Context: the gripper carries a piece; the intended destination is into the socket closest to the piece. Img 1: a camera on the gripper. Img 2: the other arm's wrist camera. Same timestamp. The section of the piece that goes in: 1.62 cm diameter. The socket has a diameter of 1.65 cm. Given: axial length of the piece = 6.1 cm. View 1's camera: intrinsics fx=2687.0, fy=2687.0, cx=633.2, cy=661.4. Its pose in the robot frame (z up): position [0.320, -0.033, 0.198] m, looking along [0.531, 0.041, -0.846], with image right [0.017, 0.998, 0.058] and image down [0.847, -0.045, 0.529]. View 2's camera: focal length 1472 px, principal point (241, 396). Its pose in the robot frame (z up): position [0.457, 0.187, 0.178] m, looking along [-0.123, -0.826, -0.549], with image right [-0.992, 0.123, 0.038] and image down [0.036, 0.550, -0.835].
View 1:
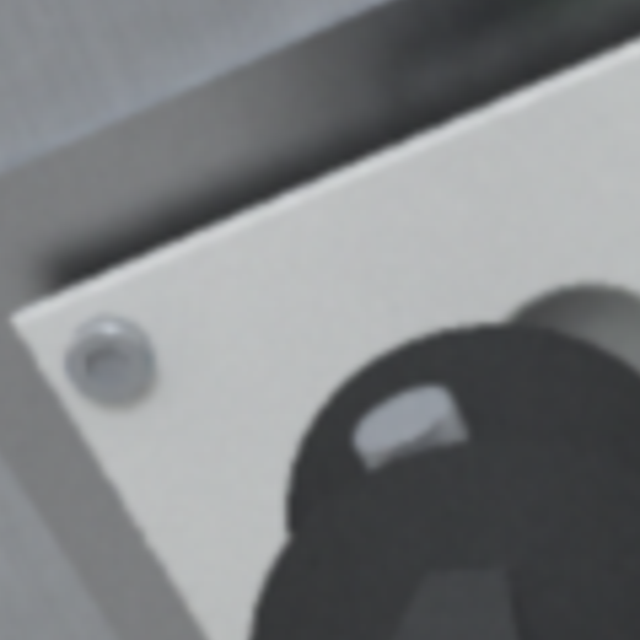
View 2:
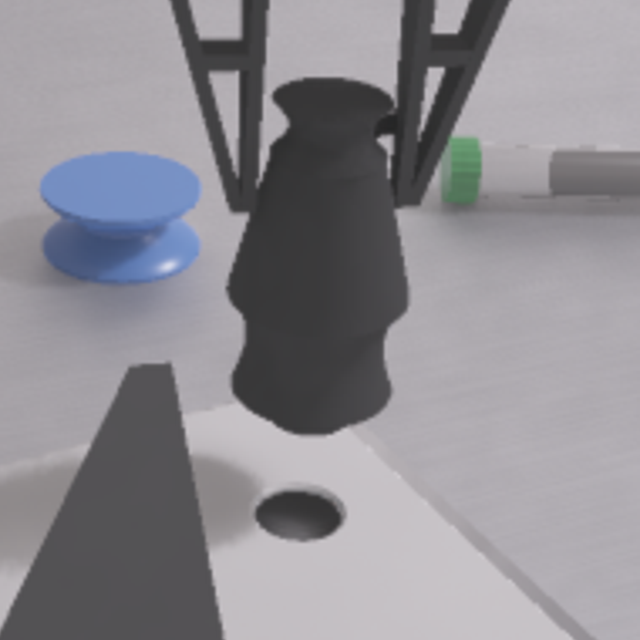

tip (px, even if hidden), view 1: (496, 473)
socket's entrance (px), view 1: (589, 389)
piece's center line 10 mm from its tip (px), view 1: (498, 541)
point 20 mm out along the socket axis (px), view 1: (601, 513)
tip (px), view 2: (308, 413)
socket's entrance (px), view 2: (298, 511)
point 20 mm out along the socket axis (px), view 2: (305, 422)
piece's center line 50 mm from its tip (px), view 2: (327, 163)
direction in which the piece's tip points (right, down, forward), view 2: [-0.04, 0.83, 0.55]
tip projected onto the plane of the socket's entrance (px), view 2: (303, 486)
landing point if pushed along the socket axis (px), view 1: (493, 369)

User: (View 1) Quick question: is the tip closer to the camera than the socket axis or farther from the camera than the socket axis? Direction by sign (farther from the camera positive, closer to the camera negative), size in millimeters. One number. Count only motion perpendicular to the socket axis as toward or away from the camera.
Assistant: -2

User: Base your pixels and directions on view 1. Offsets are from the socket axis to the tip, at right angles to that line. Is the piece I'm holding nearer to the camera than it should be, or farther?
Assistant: It's nearer than it should be.

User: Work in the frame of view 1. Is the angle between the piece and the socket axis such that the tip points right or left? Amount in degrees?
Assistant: 0°

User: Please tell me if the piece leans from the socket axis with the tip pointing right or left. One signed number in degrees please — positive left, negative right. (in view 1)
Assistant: 0

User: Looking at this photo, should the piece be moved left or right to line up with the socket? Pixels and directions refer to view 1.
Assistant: It should be moved right.

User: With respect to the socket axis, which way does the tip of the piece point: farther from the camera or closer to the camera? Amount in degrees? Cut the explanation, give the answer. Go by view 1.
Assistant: 0°
